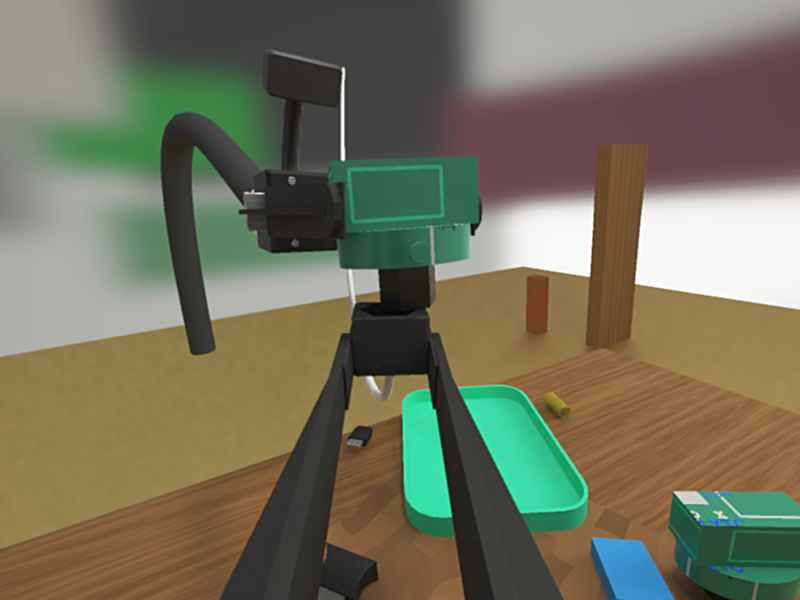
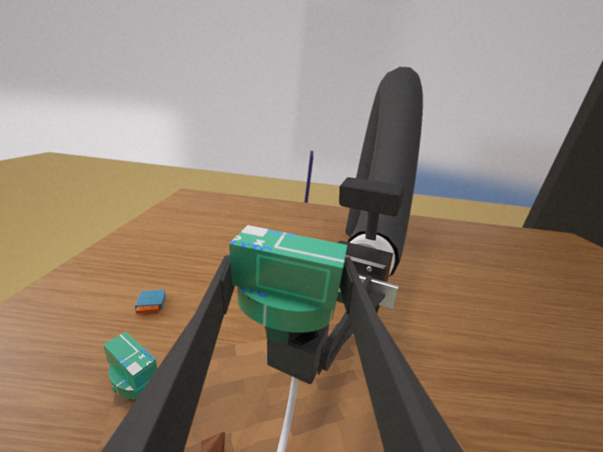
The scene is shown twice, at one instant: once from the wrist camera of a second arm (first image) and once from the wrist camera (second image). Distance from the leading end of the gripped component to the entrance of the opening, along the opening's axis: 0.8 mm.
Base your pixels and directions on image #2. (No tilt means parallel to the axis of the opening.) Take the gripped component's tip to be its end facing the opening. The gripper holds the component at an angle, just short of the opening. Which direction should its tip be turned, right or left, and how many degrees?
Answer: Right, 3 degrees
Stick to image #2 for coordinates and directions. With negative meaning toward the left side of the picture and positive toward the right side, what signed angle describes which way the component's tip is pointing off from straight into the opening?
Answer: -3°
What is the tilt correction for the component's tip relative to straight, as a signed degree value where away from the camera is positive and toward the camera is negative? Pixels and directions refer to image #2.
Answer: -2°
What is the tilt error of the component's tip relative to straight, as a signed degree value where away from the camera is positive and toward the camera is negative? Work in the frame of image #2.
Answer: +2°
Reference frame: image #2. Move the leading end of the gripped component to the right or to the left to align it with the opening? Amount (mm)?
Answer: 10.0 mm right
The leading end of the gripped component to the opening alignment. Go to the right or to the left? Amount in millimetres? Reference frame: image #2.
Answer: 10.0 mm right
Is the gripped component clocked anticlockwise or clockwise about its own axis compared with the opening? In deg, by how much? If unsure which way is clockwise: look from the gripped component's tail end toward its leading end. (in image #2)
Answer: 11° anticlockwise
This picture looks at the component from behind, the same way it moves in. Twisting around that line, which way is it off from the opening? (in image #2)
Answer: Counterclockwise.
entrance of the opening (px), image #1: [389, 309]
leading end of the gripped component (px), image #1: [408, 304]
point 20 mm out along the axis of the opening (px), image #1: [389, 263]
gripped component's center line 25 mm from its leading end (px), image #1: [405, 248]
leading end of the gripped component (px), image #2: [282, 328]
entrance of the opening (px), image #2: [298, 328]
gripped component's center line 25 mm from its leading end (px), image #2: [285, 296]
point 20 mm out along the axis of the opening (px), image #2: [300, 303]
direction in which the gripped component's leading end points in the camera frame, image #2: [-0.09, 0.90, 0.42]
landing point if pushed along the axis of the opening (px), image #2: [282, 329]
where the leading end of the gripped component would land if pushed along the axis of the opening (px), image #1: [408, 305]
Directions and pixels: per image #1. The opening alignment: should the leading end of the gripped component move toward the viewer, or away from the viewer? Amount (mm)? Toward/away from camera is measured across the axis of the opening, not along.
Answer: 5.2 mm toward
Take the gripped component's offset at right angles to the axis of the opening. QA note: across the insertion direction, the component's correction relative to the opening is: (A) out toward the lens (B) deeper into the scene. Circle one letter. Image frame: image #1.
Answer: A
